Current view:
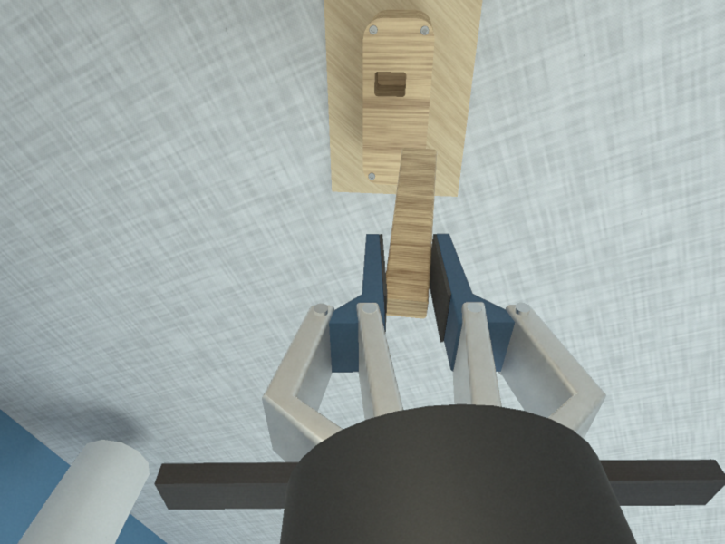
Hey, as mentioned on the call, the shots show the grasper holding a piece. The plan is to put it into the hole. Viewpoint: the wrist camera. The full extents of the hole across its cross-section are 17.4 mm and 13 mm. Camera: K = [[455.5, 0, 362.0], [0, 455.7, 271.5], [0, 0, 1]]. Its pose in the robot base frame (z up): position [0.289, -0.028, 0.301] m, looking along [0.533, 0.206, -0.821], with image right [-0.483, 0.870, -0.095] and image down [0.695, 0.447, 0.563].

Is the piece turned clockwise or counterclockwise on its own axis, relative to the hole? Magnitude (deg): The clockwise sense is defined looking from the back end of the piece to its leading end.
0°
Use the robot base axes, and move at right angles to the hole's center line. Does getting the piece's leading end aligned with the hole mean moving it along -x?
yes
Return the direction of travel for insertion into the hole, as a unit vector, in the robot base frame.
[0.00, 0.00, -1.00]
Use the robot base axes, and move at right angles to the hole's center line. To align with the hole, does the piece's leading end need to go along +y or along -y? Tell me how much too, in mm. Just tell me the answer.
-y, 26.8 mm
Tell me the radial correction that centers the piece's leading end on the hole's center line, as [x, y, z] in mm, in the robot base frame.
[-12.9, -26.8, 0.0]
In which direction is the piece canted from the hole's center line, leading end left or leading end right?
right
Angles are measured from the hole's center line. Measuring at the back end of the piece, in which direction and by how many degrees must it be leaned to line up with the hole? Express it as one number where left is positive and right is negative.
-3°
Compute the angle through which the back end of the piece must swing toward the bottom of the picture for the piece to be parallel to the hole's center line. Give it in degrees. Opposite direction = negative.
-19
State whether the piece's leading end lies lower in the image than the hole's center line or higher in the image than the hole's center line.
lower
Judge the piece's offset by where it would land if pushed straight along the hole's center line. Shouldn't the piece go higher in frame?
Yes
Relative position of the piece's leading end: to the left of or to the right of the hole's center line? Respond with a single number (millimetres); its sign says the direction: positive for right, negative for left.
17.2
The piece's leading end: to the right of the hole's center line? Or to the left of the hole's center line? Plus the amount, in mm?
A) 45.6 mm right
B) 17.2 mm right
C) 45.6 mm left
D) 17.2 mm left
B
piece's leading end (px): [418, 158]
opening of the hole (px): [390, 84]
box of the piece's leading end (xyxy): [401, 146, 437, 169]
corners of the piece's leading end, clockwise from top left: [402, 146], [437, 148], [435, 169], [401, 167]
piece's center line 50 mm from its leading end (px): [411, 233]
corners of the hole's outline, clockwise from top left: [374, 71], [406, 72], [405, 96], [374, 96]
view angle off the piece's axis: 39°
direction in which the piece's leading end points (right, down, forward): [0.13, -0.80, 0.59]
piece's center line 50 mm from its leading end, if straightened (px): [419, 202]
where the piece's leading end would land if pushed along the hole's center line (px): [418, 129]
